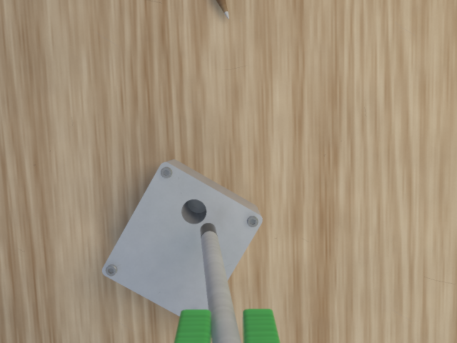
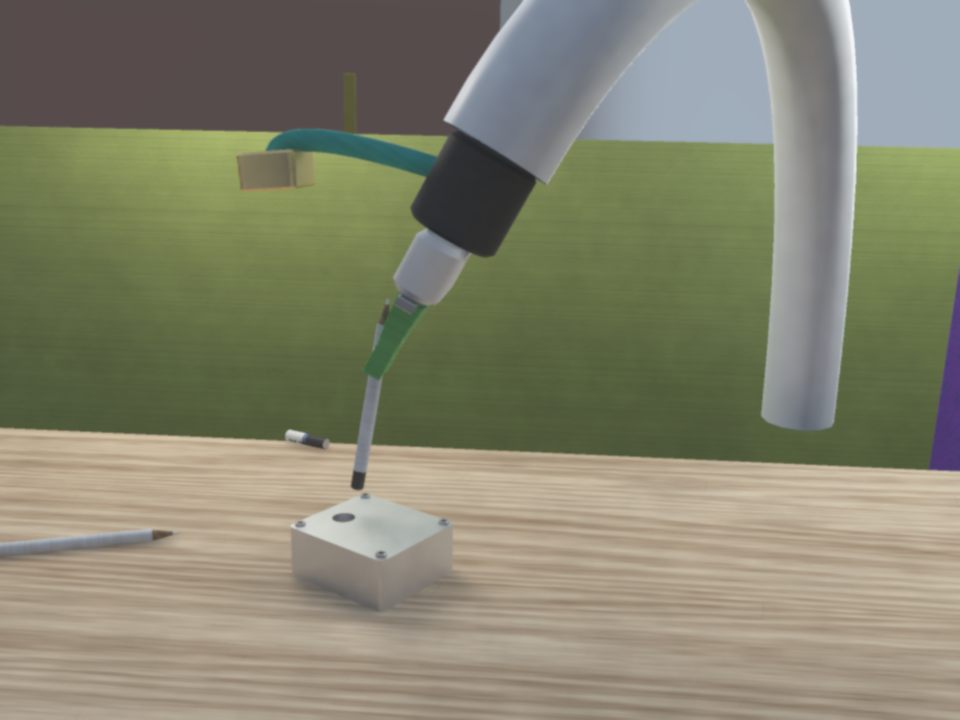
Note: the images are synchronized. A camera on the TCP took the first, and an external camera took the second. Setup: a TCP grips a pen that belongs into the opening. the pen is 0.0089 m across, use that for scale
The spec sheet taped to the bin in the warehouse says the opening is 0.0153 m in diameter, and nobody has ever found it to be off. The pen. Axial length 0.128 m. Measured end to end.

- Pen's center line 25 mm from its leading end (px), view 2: [362, 452]
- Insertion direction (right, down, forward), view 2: [-0.02, 0.97, 0.24]
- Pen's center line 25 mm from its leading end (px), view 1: [211, 249]
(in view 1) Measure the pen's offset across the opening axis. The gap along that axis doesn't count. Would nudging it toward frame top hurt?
No
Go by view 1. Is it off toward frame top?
No
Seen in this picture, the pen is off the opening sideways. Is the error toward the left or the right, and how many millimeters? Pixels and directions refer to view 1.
Toward the right, 9 mm
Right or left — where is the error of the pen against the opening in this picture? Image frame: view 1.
Right
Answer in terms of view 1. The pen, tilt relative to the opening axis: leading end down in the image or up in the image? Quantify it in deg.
8 deg up
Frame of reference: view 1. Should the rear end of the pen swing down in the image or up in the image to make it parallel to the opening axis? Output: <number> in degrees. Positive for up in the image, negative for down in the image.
8
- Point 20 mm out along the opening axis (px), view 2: [343, 488]
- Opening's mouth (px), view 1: [194, 211]
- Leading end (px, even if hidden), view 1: [207, 229]
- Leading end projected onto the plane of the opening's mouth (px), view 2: [357, 512]
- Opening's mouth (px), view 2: [343, 517]
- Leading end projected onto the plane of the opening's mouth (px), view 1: [209, 222]
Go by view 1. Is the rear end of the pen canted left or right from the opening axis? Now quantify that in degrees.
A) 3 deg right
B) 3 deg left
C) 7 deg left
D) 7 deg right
D
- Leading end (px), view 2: [356, 488]
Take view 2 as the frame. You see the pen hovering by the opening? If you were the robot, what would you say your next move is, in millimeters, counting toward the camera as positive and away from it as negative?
+7 mm
